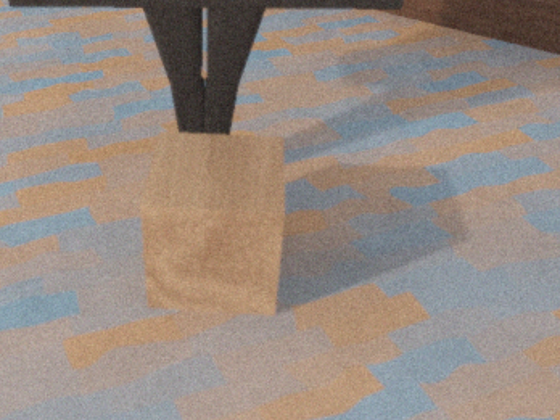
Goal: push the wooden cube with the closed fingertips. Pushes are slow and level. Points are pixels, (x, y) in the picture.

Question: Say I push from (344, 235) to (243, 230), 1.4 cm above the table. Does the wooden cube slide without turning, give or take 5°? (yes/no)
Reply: yes

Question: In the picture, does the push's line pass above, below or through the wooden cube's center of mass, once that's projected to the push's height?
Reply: Through it

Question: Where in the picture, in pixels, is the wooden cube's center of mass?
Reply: (216, 222)

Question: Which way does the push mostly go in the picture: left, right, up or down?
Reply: left
